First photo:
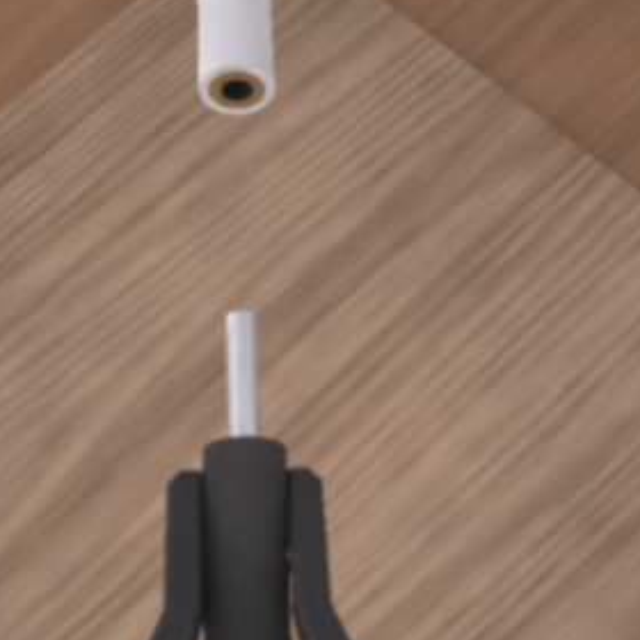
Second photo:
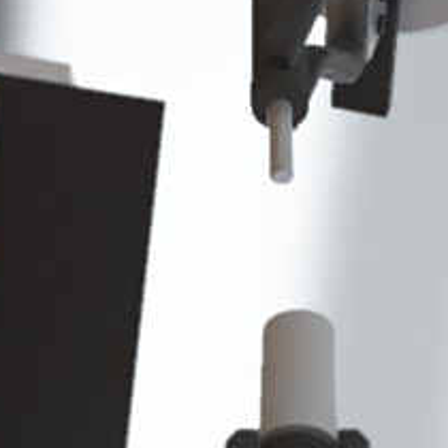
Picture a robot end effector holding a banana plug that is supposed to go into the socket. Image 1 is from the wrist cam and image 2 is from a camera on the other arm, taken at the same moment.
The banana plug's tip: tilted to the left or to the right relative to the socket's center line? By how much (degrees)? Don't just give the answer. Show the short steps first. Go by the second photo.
Tip at (281, 177)
30 mm back along its center line: (278, 64)
If it were straight, that would be at (284, 62)
The difference has a component of 5.4 px to the left
At about 5.76 px/mm, that's 5.4 / 5.76 = 0.9 mm
Its tail end leans asin(0.9 / 30) = 2° that way, so its tip points to the right
=> 2 deg right
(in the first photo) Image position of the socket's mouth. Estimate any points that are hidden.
(236, 90)
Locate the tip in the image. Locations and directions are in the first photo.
(242, 313)
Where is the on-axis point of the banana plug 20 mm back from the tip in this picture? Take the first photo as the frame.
(244, 465)
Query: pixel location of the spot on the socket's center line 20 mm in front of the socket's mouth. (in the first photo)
(240, 218)
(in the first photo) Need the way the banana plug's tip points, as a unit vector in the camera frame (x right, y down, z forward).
[-0.03, -0.94, 0.34]
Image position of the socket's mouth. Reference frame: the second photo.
(298, 333)
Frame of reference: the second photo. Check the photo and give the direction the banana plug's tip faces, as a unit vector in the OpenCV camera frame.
[0.05, 0.79, -0.61]
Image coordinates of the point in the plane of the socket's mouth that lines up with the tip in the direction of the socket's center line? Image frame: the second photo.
(278, 333)
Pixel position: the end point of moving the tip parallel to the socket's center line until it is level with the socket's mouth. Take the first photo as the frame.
(236, 103)
